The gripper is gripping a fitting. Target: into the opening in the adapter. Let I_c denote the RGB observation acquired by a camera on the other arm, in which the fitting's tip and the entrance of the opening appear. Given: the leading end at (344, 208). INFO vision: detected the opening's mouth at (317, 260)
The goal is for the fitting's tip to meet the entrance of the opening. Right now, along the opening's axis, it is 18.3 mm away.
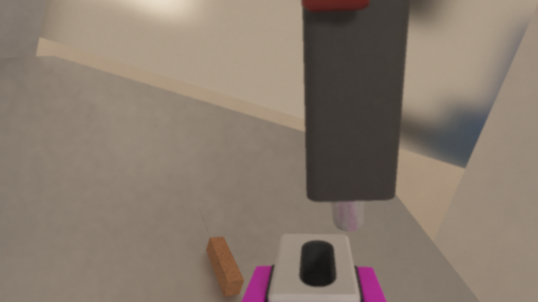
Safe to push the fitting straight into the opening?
Not yet. Tilt the fitting's tail end 11 deg away from the viewer, pivoting on its leading end. Roll it 2 deg clockwise, as seen from its tail end. Move the fitting 9.1 mm to the left and 2.6 mm toward the viewer. Then guide it straight in.
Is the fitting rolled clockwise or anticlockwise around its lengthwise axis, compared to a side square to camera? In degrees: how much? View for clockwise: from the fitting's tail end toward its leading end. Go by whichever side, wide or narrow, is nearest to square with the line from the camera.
Anticlockwise, 8 deg
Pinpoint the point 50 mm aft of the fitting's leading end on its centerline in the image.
(347, 62)
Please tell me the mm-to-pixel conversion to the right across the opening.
2.9
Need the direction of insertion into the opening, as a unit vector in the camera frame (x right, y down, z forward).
[-0.01, 0.99, 0.14]
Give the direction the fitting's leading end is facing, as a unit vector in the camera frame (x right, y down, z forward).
[0.01, 0.95, 0.32]
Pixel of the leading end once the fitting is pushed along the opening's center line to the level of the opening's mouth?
(343, 257)
